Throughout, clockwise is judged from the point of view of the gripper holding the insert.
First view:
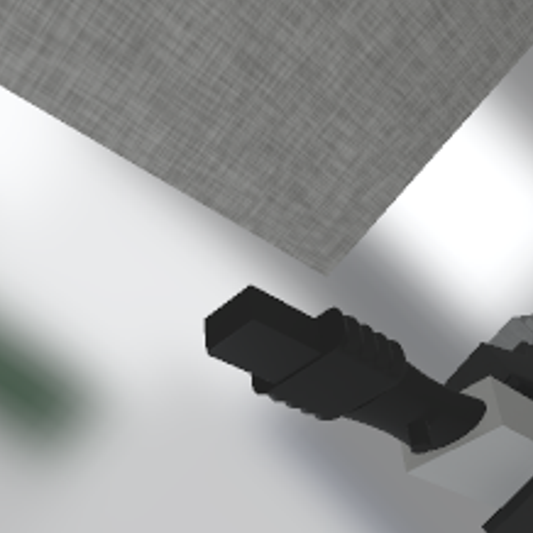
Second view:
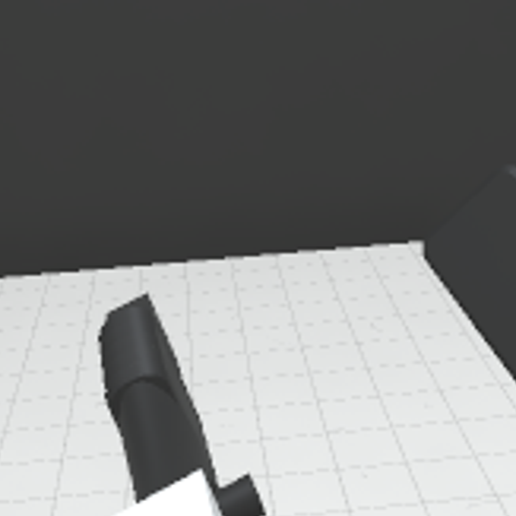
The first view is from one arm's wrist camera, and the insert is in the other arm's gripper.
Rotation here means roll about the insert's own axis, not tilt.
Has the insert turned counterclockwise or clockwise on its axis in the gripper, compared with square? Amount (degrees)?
20° counterclockwise
